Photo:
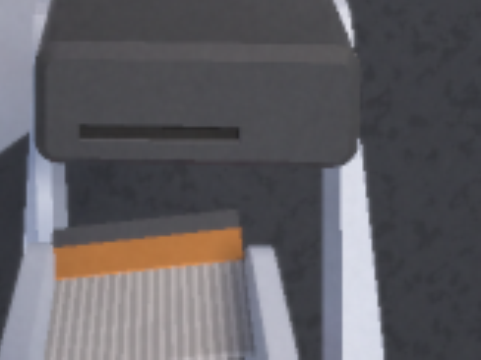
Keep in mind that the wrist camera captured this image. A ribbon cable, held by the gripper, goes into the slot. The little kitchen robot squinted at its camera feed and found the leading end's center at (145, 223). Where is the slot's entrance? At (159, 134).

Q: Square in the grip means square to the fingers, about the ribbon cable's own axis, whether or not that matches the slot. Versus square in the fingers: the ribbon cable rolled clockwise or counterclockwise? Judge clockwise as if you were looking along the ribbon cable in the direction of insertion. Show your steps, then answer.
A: Across its leading end, its midline runs from (53, 233) to (238, 213)
Square in the fingers, that would run from (52, 222) to (238, 224)
So it's rolled about 7° counterclockwise
Final answer: Counterclockwise
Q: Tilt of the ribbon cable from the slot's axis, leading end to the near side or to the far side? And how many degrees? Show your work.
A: Leading end at (145, 223)
20 mm back along its center line: (143, 332)
If it were straight, that would be at (143, 332)
The difference has a component of 0.0 px to the near side
At about 8.76 px/mm, that's 0.0 / 8.76 = 0.0 mm
Its tail end leans asin(0.0 / 20) = 0° that way
Final answer: 0 deg
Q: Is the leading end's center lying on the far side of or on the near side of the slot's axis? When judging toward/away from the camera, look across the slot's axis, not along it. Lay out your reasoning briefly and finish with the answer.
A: Leading end at (145, 223), slot at (159, 134)
Gap along the axis ≈ 29.3 mm
Pushed straight in, it lands at (147, 111)
Its miss has a component of 22.6 px to the near side
Scale that way ≈ 6.27 px/mm
Offset = 22.6 / 6.27 = 3.6 mm
Final answer: Near side
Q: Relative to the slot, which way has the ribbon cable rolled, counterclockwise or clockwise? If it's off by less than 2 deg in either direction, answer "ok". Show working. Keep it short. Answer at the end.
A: Across its leading end, its midline runs from (53, 233) to (238, 213)
Matched to the slot, that would run from (52, 222) to (238, 224)
So it's rolled about 7° counterclockwise
Final answer: Counterclockwise
